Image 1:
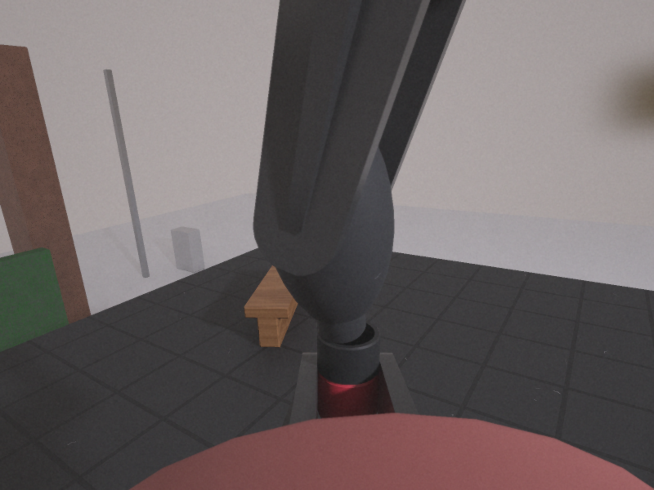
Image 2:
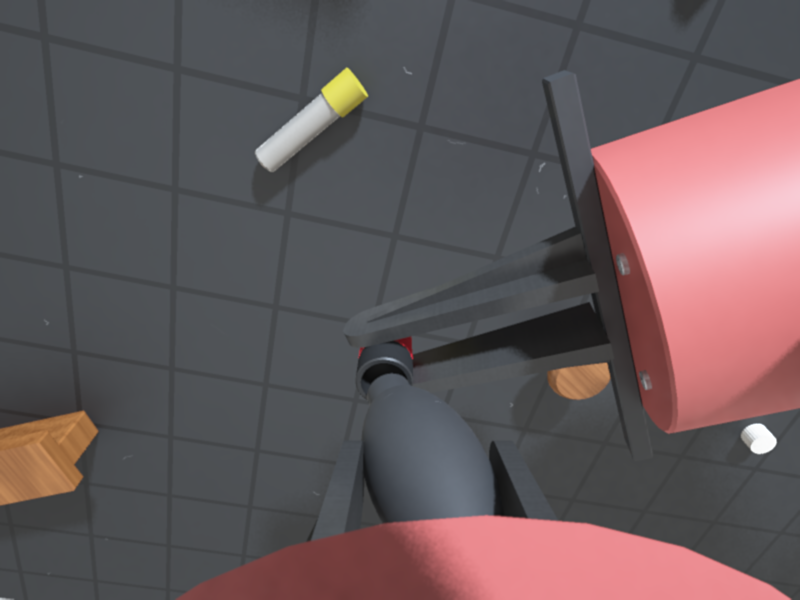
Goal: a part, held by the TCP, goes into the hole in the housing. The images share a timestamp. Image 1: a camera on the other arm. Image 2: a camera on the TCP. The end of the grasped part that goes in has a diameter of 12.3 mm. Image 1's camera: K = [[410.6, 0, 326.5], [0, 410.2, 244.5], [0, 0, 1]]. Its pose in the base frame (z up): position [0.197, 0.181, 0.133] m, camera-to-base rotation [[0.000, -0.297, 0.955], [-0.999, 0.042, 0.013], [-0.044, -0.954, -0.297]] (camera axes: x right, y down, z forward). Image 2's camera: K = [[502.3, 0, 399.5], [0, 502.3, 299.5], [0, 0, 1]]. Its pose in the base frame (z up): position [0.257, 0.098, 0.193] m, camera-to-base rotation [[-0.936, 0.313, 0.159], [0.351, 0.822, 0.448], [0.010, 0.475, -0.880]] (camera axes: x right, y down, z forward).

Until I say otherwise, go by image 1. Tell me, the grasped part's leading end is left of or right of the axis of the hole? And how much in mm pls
Left, 1.8 mm
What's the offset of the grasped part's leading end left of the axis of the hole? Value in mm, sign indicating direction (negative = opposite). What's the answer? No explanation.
1.8
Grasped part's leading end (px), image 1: (341, 325)
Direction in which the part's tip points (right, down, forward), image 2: [-0.30, -0.42, 0.86]
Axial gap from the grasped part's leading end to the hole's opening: 1.9 mm
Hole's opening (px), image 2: (384, 382)
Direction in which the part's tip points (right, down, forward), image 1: [0.11, 0.83, 0.55]
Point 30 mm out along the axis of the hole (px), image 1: (350, 216)
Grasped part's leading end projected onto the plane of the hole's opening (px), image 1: (341, 332)
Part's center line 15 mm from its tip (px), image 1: (335, 279)
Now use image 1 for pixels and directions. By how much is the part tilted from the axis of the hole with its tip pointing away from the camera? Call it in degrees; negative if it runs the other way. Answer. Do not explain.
17
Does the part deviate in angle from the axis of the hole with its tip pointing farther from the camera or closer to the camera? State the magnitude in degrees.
Farther, 17°
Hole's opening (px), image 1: (348, 331)
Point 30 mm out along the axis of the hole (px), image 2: (379, 461)
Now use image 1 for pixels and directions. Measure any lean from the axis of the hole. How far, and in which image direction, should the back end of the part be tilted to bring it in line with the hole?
5° to the right
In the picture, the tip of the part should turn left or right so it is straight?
left
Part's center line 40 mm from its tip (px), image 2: (441, 502)
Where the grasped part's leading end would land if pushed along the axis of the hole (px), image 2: (388, 387)
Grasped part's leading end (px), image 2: (388, 391)
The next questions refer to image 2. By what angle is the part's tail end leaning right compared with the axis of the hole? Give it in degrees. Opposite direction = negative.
18
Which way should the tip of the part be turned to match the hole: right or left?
Right
